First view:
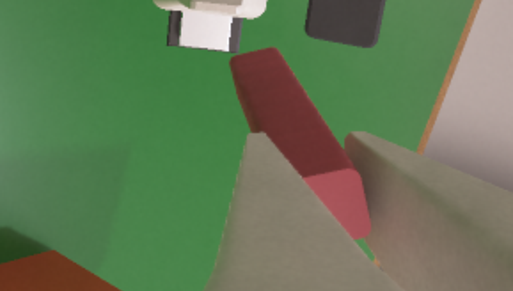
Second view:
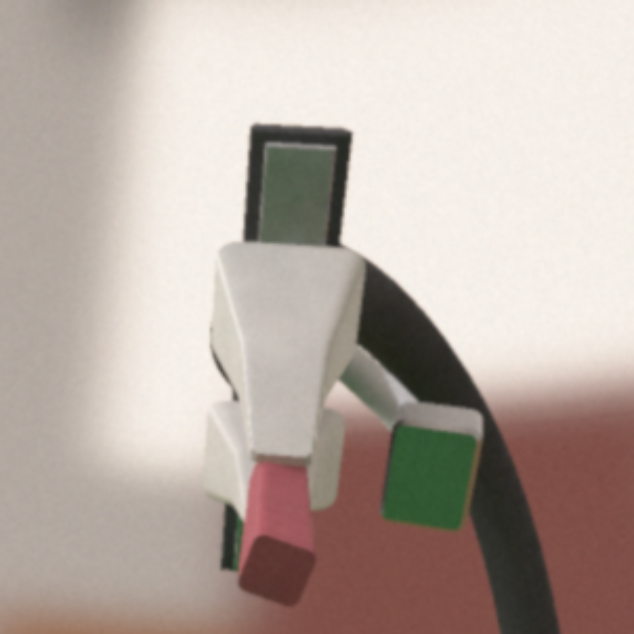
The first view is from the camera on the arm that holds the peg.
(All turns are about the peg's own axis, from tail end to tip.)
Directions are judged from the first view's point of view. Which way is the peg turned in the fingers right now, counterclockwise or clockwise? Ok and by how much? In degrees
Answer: Counterclockwise, 15.5°
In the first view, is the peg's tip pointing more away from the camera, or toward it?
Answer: Away
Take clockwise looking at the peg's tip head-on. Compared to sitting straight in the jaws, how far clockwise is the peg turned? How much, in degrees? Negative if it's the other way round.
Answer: +15.5
